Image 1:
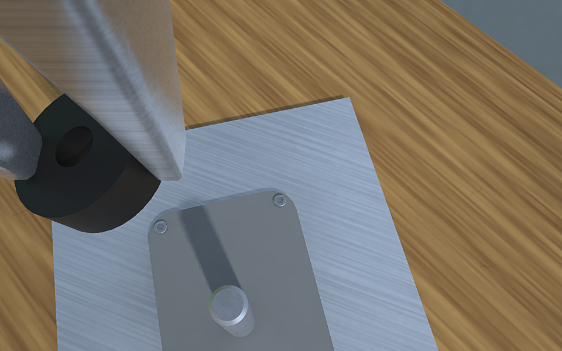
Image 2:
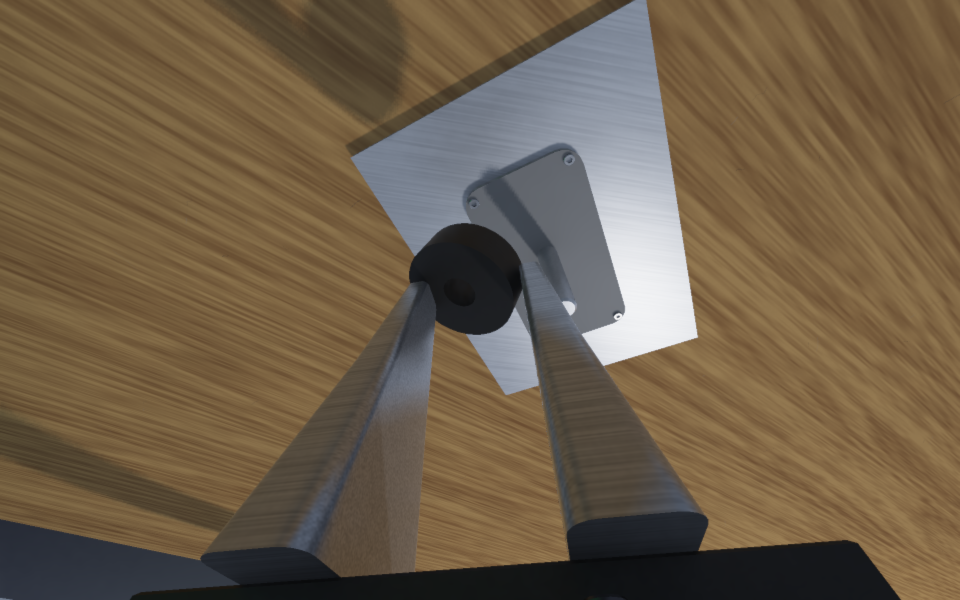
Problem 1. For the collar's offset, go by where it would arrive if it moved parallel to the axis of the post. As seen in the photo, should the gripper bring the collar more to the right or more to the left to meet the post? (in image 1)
It should bring it more to the right.

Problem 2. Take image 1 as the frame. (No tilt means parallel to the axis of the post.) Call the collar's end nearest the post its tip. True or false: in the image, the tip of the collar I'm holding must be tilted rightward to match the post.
False

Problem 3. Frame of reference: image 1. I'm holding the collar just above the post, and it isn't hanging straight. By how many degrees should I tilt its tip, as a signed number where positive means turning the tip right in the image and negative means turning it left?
-20°

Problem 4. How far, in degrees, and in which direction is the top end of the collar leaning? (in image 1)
20° to the left

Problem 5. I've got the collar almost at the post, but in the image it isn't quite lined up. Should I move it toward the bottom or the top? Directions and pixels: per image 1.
bottom

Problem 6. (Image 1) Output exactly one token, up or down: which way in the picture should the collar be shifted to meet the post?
down
